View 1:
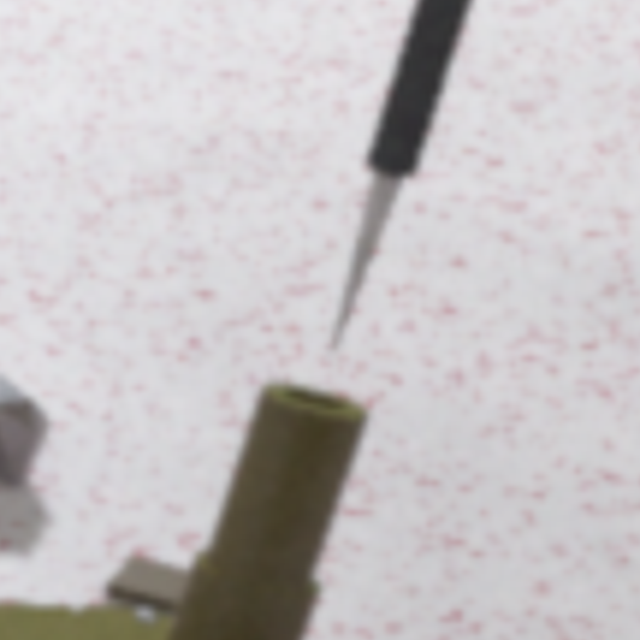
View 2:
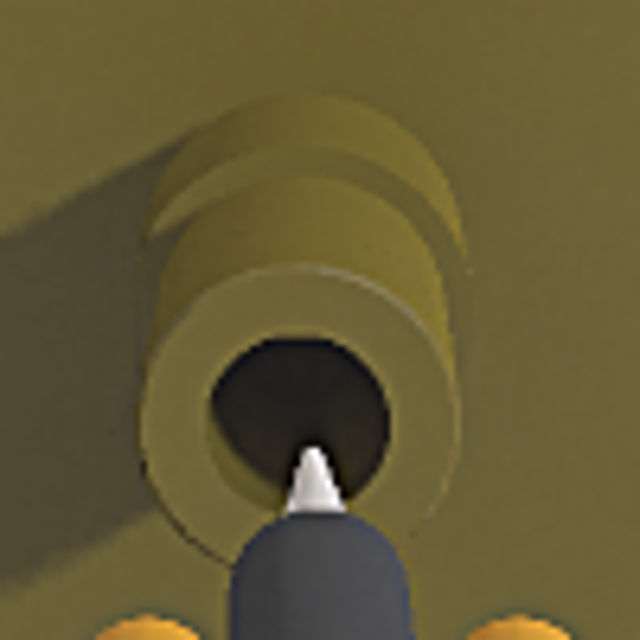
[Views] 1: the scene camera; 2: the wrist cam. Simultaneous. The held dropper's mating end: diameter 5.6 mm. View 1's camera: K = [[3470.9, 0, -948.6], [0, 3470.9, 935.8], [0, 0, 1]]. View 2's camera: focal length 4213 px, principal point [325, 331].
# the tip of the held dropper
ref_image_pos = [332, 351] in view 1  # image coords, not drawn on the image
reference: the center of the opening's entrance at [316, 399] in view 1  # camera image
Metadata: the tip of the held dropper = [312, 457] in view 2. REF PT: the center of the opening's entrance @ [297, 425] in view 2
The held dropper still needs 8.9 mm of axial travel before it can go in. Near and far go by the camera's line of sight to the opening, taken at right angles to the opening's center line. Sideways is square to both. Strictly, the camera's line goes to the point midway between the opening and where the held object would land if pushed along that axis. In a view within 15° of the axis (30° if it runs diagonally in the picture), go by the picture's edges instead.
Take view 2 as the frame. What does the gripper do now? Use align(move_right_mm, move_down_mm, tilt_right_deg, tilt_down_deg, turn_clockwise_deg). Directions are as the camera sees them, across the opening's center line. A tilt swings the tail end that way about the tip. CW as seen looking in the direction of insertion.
align(-0.9, 0.1, -1, 1, 0)
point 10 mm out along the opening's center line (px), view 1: [333, 346]
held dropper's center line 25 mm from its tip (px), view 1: [375, 216]
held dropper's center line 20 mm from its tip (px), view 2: [315, 534]
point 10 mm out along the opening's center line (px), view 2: [296, 463]
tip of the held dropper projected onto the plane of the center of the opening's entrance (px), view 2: [312, 424]
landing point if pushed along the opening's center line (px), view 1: [316, 398]
